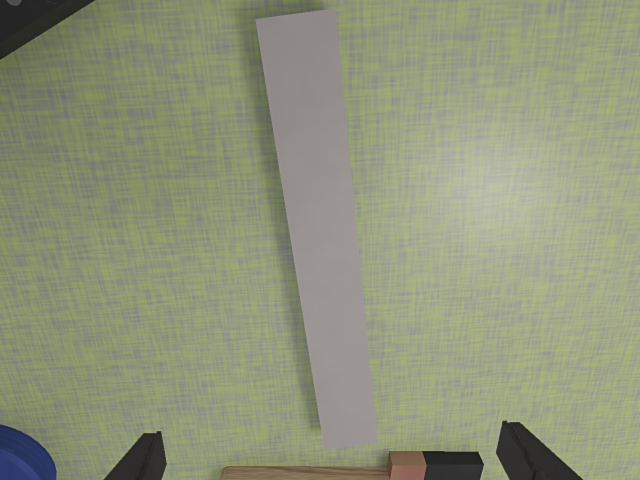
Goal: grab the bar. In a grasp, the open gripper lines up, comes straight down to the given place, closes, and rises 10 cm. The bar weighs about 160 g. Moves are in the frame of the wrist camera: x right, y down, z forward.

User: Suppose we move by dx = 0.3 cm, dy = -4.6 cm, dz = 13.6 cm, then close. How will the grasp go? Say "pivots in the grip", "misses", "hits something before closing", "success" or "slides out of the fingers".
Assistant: success

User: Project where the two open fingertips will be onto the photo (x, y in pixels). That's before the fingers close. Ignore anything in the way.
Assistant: (248, 267) and (415, 265)

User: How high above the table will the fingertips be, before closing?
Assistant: 0.2 cm
